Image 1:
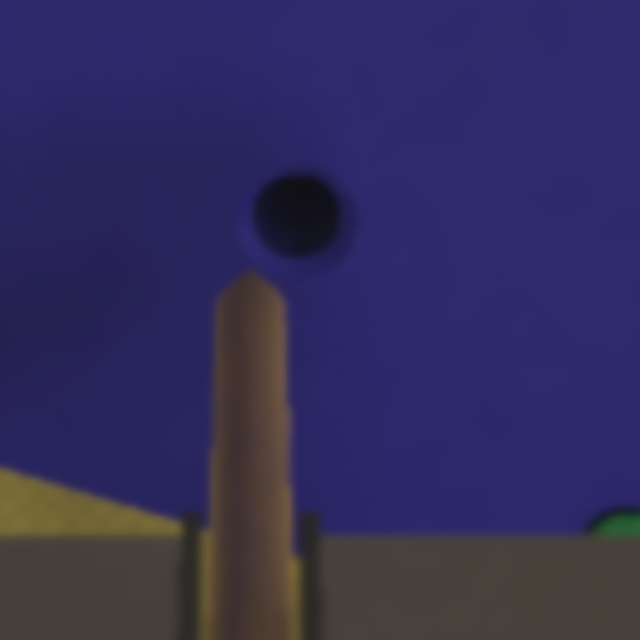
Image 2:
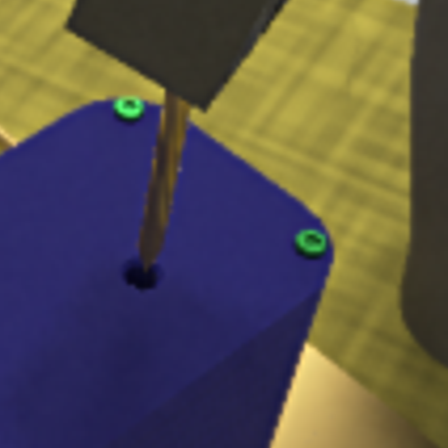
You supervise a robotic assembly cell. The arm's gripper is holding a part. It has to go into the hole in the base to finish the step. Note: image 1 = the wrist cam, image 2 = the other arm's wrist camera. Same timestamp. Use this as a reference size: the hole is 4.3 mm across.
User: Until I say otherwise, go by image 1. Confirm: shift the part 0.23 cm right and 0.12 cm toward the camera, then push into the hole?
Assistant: Yes. It's already straight, so go ahead.
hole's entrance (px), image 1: [296, 221]
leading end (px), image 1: [250, 273]
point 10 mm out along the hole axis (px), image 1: [300, 298]
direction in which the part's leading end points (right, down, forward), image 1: [0.00, -0.19, 0.98]
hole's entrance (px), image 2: [141, 273]
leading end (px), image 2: [145, 270]
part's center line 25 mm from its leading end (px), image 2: [172, 129]
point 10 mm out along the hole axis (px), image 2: [151, 222]
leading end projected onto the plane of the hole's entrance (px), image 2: [142, 288]
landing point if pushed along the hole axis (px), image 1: [250, 245]
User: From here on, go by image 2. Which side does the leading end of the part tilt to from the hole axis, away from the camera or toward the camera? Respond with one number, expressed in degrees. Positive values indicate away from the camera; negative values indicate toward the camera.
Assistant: 0
